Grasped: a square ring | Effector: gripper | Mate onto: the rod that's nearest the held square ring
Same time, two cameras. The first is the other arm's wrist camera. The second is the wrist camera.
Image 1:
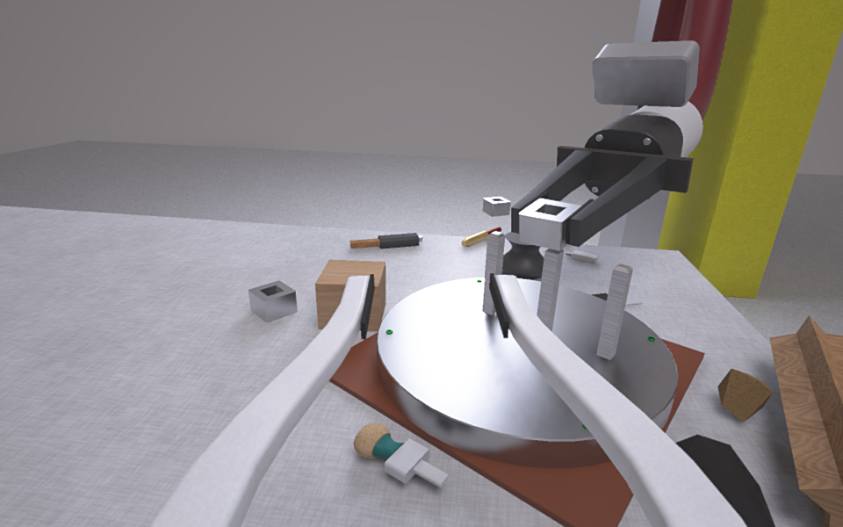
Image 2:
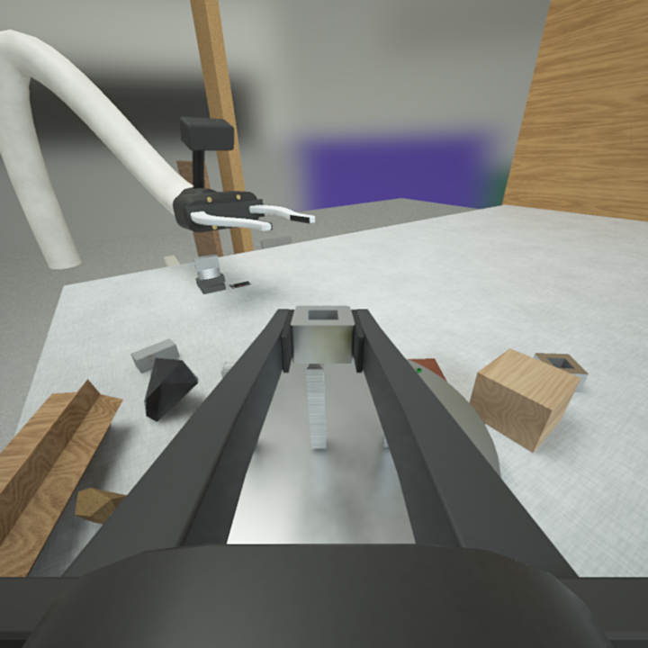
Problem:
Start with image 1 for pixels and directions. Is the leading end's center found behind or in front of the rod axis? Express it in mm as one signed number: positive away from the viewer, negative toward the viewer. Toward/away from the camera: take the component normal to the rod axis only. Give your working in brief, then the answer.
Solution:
Image 1: leading end at (549, 237), rod at (554, 248)
Image 2: leading end at (322, 350), rod at (314, 361)
Let g be the gap along the axis, d the offset away from image 1's camera, and s the offset to the right in image 1
s ≈ -4.1 mm
In image 1 it looks 6.0 mm out along the axis: 0.94 g + 0.34 d = 6.0
In image 2 it looks 4.9 mm out along the axis: 0.81 g - 0.55 d - 0.2 s = 4.9
Solving: g = 5.9 mm, d = 1.3 mm
Answer: +1.3

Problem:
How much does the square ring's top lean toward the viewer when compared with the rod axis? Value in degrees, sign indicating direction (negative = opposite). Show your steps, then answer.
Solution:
If it were straight, the square ring would be seen about 71° from end-on
It's seen about 64° from end-on
Its top leans 71 - 64 = 7° toward the viewer, so its leading end points away from the viewer
Answer: +7

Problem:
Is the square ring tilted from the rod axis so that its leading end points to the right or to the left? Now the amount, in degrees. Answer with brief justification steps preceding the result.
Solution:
Leading end at (549, 237)
10 mm back along its center line: (549, 222)
If it were straight, that would be at (551, 221)
The difference has a component of 1.5 px to the left
At about 1.74 px/mm, that's 1.5 / 1.74 = 0.9 mm
Its top leans asin(0.9 / 10) = 5° that way, so its leading end points to the right
Answer: 5 degrees right

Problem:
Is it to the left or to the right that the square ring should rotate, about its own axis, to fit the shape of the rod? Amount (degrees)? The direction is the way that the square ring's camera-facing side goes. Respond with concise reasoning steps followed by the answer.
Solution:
Across its leading end, its midline runs from (529, 233) to (570, 242)
Matched to the rod, that would run from (529, 233) to (570, 242)
So it's rolled about 0°
Answer: 0 degrees
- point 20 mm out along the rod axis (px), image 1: (559, 216)
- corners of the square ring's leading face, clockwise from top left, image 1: (518, 241), (539, 225), (580, 233), (560, 251)
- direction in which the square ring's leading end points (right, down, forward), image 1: [0.10, 0.88, 0.47]
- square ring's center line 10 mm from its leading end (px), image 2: (322, 331)
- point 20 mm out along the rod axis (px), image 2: (312, 325)
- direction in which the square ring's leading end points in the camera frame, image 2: [0.00, 0.93, 0.36]
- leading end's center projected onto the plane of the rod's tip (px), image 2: (323, 360)
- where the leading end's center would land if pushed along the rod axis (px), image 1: (548, 246)
